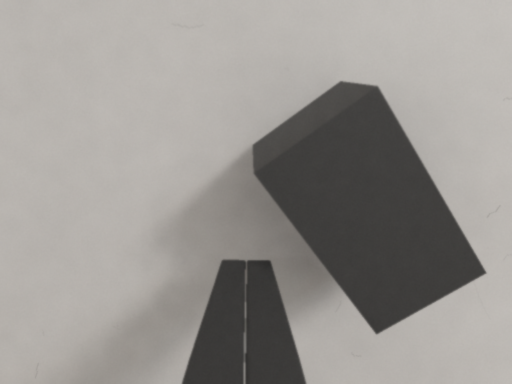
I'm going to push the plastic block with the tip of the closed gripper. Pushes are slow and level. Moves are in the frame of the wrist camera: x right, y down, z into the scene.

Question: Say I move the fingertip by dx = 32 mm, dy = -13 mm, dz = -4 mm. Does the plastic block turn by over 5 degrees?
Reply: Yes
